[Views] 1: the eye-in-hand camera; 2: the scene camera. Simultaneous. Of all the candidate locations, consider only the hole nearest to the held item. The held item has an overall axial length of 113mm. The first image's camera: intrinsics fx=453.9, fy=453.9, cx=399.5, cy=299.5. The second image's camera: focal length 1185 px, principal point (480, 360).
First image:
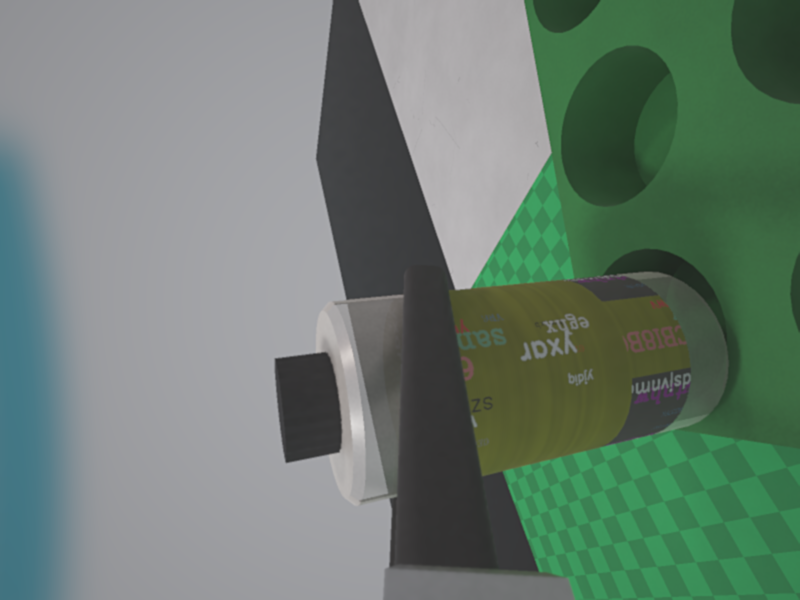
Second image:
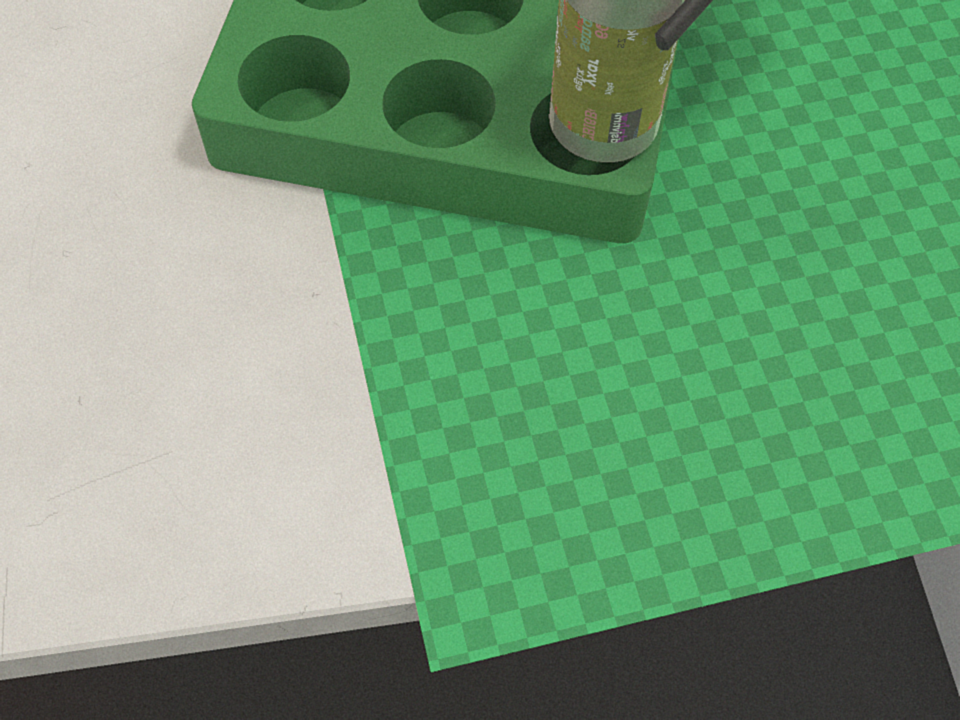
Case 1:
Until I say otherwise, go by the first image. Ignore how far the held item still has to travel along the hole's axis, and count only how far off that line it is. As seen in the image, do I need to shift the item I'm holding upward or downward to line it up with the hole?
upward

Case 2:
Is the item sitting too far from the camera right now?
No

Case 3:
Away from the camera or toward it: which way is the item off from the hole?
toward
